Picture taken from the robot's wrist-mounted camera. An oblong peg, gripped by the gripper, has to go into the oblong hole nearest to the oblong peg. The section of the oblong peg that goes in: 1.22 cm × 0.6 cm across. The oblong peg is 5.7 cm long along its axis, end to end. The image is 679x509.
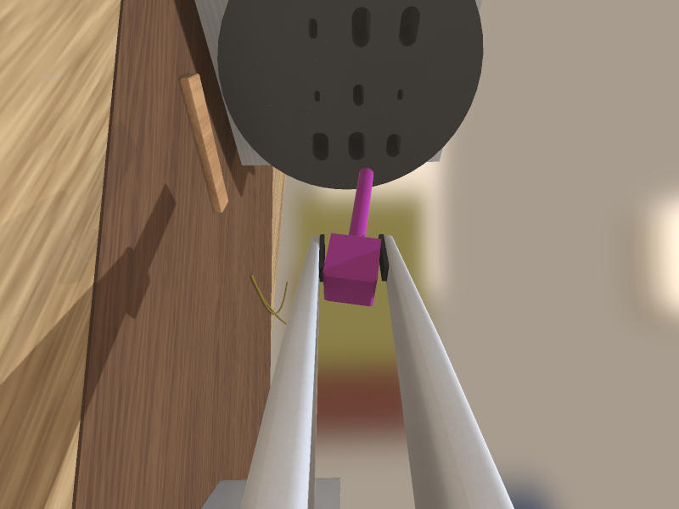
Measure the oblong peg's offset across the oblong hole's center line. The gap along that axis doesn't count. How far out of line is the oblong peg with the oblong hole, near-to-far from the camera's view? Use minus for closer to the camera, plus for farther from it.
-6 mm
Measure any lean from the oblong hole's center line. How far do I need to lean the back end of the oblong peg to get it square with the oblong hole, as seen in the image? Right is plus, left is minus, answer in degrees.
9°
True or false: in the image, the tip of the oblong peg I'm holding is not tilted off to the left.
True
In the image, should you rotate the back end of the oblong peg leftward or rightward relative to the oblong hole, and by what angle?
Rightward, 9°
